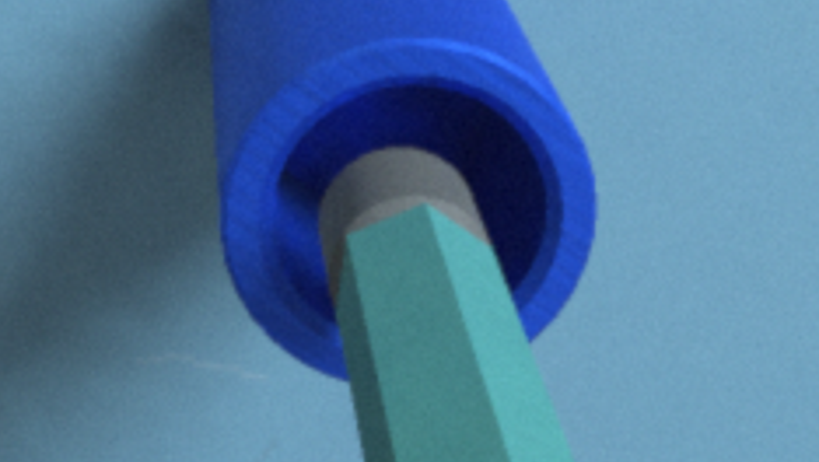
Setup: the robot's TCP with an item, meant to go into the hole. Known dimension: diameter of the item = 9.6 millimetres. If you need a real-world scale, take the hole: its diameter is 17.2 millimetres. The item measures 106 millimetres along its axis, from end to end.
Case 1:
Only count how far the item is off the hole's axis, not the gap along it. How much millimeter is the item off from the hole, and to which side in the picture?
0.9 mm to the left
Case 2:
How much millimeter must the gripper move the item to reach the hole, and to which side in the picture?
0.9 mm to the right
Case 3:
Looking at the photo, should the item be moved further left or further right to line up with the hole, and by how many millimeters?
Further right, 0.9 mm
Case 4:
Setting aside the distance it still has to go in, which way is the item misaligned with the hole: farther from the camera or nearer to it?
Nearer
